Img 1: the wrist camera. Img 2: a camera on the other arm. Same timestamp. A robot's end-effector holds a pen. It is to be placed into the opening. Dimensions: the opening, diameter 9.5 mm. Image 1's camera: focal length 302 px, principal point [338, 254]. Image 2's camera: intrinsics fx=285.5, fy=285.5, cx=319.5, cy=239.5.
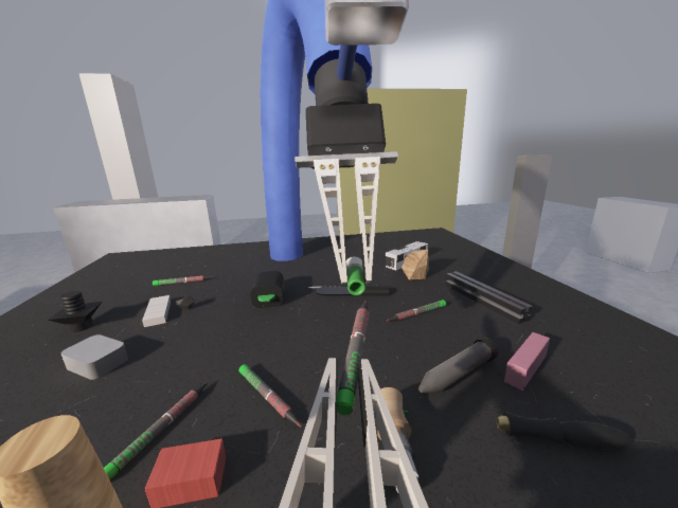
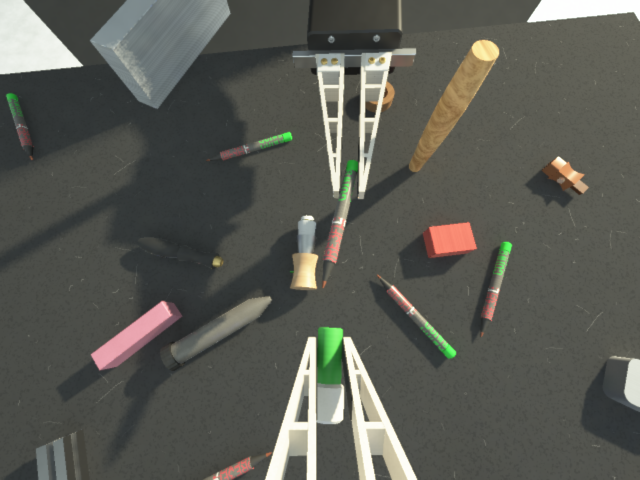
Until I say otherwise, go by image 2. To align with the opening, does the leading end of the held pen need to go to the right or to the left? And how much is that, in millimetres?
5.7 mm right

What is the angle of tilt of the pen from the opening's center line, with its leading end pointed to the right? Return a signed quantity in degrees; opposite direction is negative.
-10.7

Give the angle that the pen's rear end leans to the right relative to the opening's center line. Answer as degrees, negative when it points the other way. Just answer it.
10.7

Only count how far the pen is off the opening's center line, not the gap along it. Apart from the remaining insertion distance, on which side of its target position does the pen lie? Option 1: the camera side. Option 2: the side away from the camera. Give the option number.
1

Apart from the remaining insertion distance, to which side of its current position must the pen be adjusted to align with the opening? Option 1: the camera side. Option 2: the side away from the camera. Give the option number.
2

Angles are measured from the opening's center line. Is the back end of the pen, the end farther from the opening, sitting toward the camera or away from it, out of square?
Away from it

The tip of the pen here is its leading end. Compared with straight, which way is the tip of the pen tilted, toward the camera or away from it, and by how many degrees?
Toward the camera, 1.7°

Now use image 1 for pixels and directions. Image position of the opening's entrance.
[356, 288]

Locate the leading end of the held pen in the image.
[365, 300]

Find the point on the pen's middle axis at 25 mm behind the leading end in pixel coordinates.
[361, 320]

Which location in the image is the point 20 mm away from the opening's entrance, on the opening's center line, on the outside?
[357, 300]

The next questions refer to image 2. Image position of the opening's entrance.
[330, 328]

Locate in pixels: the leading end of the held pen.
[322, 287]

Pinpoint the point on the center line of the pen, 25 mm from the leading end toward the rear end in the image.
[331, 250]

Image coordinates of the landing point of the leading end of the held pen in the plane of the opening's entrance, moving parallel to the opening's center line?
[320, 327]

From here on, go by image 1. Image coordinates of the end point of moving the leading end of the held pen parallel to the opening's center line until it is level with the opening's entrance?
[363, 285]
